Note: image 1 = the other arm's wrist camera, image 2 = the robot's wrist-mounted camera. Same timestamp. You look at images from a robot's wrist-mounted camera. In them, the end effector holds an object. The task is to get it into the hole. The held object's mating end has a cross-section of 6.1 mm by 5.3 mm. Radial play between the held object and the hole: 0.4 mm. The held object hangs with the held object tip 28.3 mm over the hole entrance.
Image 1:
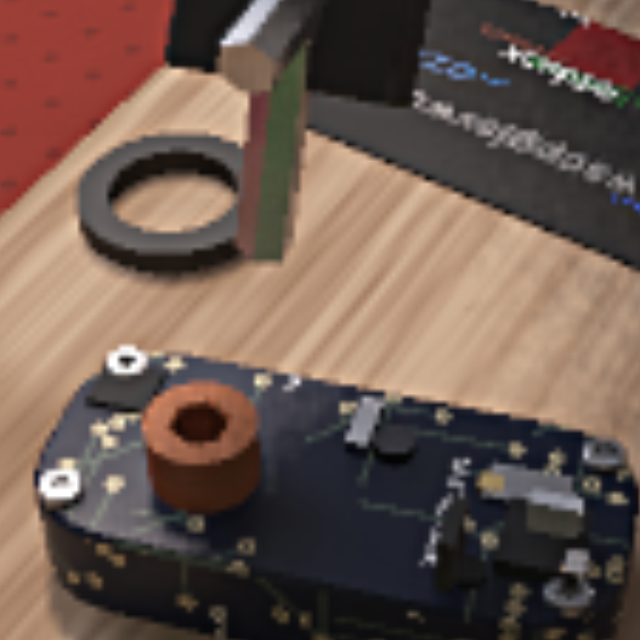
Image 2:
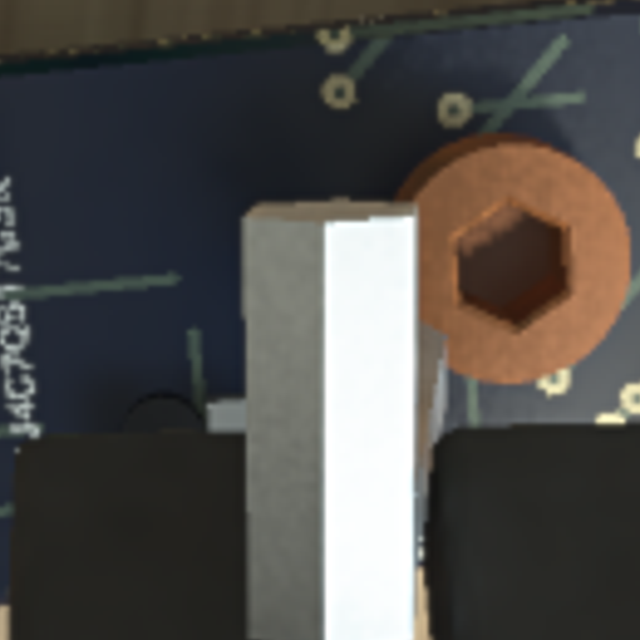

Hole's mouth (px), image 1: [200, 422]
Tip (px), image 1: [263, 248]
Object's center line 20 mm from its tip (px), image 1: [279, 96]
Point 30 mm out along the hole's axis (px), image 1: [183, 221]
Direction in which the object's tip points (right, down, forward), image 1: [-0.07, 0.74, 0.66]
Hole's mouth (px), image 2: [511, 265]
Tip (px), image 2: [387, 367]
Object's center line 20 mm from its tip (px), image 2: [355, 466]
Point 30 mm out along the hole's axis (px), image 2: [590, 356]
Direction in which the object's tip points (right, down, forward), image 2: [0.14, -0.29, 0.95]
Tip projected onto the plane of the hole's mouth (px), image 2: [355, 279]
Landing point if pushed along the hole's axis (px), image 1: [272, 437]

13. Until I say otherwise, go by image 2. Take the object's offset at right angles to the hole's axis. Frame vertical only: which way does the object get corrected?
Toward the top

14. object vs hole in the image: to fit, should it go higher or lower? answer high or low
high

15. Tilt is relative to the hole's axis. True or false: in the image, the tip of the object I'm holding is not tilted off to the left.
True

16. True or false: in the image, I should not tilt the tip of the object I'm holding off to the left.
False

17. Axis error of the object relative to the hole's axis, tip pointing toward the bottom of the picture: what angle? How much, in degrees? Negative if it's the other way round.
-1

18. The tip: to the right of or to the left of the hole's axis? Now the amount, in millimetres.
8.9 mm left

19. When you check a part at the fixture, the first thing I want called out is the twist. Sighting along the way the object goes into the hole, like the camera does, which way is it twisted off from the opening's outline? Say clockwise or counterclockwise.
clockwise

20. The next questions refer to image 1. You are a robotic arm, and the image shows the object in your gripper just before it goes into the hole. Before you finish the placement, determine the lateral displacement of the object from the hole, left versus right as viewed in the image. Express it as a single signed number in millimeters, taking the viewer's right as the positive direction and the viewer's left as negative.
+8.3 mm

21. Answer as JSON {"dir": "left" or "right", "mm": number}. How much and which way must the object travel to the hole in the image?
{"dir": "left", "mm": 8.3}
